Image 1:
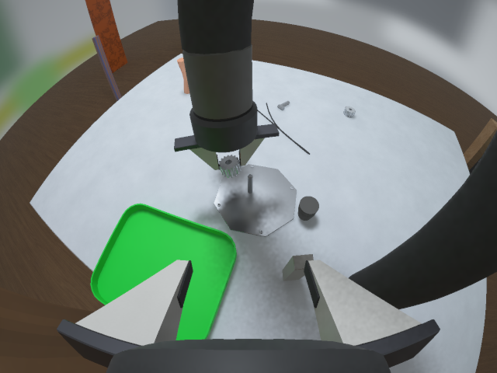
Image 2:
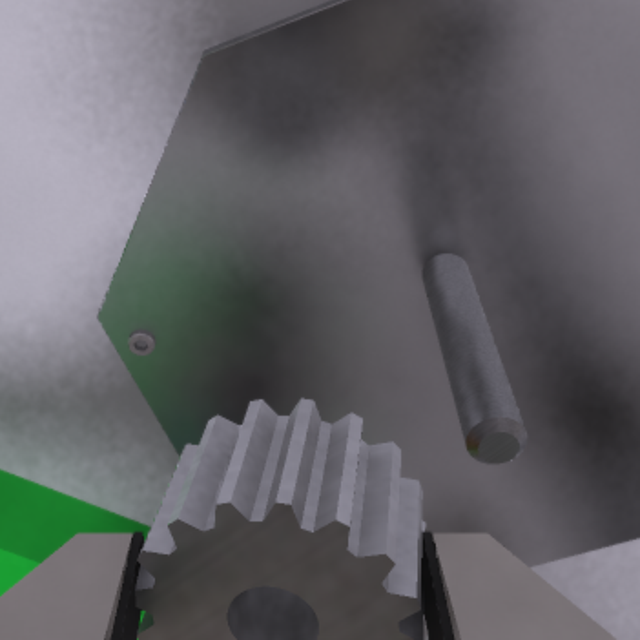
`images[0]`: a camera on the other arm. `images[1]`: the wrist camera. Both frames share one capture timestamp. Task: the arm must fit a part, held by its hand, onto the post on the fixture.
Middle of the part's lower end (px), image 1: [231, 170]
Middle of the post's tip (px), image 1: [250, 175]
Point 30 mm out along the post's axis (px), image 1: [250, 162]
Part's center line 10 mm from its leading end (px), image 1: [229, 165]
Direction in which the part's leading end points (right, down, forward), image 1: [0.17, 0.60, 0.78]
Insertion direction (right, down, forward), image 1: [0.00, 0.55, 0.83]
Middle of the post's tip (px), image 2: [498, 448]
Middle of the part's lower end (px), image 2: [297, 506]
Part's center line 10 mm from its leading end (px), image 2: [283, 571]
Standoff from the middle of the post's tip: 14 mm
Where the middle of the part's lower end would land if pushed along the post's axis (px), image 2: [295, 421]
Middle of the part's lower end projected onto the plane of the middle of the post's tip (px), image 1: [232, 176]

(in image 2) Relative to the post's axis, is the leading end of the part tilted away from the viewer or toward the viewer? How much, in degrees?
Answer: 7° away

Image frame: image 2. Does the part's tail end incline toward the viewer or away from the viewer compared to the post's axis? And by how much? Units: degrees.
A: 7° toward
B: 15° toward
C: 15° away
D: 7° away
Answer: A

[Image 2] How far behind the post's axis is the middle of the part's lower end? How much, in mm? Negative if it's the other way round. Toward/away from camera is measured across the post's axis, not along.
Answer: -9

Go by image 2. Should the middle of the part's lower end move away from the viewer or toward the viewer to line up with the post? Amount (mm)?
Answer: 9 mm away

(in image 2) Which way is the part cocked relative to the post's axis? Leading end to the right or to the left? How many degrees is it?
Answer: 8° right

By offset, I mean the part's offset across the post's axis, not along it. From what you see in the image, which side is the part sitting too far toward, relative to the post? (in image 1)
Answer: The left

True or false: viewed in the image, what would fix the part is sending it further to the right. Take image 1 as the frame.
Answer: True
